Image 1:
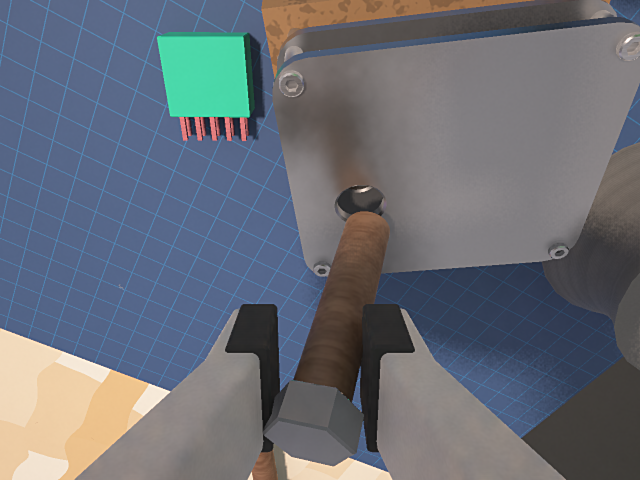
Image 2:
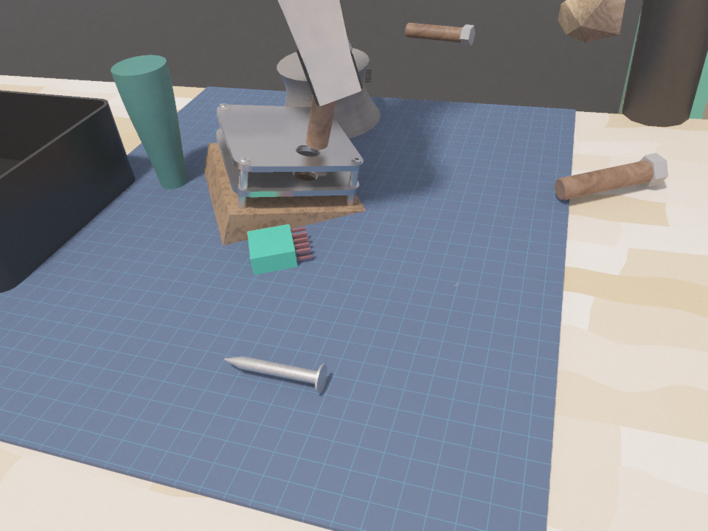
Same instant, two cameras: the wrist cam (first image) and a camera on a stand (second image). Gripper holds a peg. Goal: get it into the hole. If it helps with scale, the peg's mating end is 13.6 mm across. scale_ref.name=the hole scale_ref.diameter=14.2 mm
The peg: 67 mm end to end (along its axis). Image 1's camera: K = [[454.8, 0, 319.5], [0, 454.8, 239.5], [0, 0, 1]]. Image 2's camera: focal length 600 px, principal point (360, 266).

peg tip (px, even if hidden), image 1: (367, 227)
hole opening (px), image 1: (360, 205)
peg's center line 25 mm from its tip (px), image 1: (350, 288)
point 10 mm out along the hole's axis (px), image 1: (362, 228)
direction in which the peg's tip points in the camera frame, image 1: [0.25, -0.67, 0.70]
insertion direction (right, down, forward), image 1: [0.00, -0.70, 0.72]
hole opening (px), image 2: (308, 150)
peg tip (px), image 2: (316, 143)
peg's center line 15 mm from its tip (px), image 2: (320, 123)
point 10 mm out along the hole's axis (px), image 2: (309, 135)
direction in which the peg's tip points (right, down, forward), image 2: [-0.19, 0.63, 0.75]
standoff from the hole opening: 4.1 mm
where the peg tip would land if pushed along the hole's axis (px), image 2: (316, 149)
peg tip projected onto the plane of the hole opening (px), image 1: (366, 218)

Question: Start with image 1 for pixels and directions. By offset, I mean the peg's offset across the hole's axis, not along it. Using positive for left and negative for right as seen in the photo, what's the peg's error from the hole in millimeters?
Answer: -1.5 mm

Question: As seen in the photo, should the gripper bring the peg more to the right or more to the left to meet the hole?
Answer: It should bring it more to the left.

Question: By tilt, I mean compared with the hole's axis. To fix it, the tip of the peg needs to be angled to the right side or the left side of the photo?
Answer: It needs to be angled to the left side.

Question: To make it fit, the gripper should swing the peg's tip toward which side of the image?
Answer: Left

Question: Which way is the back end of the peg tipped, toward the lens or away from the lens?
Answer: Toward the lens

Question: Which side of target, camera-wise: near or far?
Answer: Far.

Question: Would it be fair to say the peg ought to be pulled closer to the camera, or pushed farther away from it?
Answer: pulled

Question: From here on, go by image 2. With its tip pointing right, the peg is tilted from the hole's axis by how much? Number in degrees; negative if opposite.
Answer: -2.1

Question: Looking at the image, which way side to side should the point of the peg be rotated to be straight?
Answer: Right
